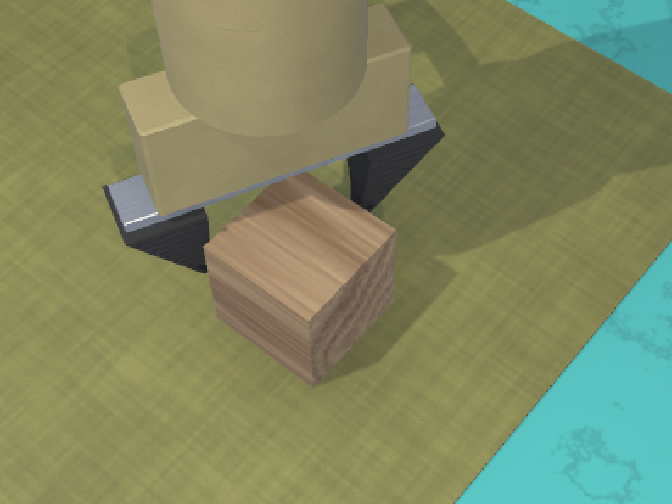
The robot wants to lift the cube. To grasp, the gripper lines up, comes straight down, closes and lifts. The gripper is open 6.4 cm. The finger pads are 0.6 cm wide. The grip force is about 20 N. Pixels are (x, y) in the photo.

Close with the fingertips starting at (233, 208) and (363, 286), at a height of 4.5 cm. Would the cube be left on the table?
No.
